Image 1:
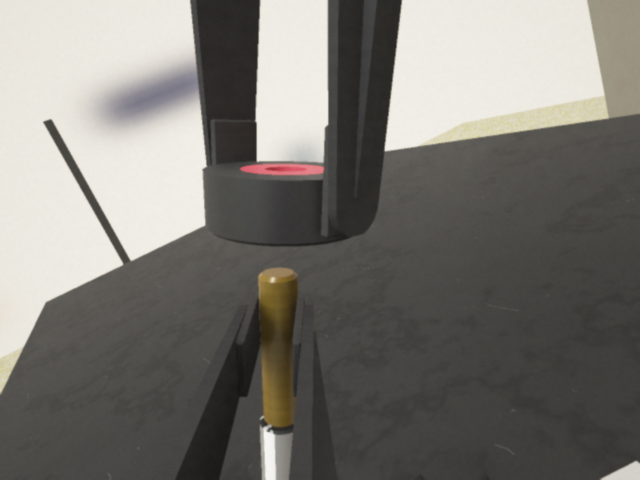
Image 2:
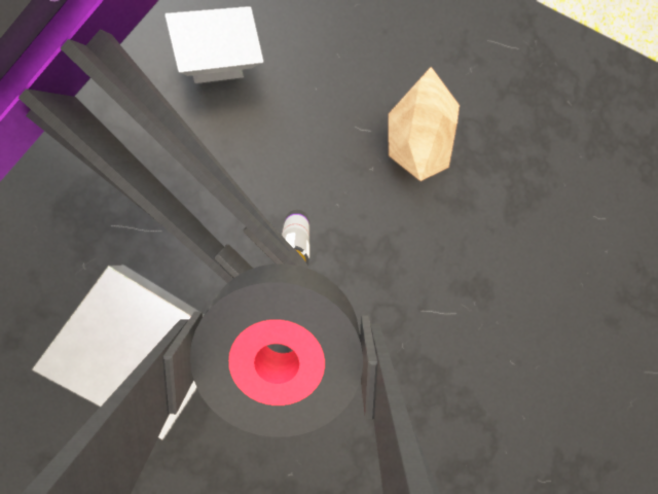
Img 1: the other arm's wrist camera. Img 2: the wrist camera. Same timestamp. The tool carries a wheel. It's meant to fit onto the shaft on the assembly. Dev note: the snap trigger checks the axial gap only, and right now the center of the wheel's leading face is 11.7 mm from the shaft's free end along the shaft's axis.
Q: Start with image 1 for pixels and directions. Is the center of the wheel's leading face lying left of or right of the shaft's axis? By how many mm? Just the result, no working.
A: Right, 2.2 mm
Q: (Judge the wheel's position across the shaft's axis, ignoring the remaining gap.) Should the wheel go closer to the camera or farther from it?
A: Closer
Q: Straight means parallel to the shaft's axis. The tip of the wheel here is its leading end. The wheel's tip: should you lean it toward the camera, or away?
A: toward
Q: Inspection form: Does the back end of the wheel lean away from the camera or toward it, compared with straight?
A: The back end leans 2° toward the camera.
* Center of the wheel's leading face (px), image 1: (286, 225)
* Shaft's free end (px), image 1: (277, 272)
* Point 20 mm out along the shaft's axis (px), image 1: (275, 191)
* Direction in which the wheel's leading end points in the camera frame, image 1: [-0.02, 0.96, 0.27]
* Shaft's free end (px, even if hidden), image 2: (287, 307)
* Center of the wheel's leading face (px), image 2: (282, 335)
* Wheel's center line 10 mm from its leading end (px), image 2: (278, 355)
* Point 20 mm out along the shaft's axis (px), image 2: (283, 343)
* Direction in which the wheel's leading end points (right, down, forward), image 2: [-0.01, -0.27, 0.96]
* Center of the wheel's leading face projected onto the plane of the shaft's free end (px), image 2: (285, 315)
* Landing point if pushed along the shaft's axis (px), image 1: (287, 271)
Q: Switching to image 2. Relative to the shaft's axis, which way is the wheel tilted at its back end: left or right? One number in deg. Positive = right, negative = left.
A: -2
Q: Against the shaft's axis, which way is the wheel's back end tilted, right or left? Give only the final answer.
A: Left
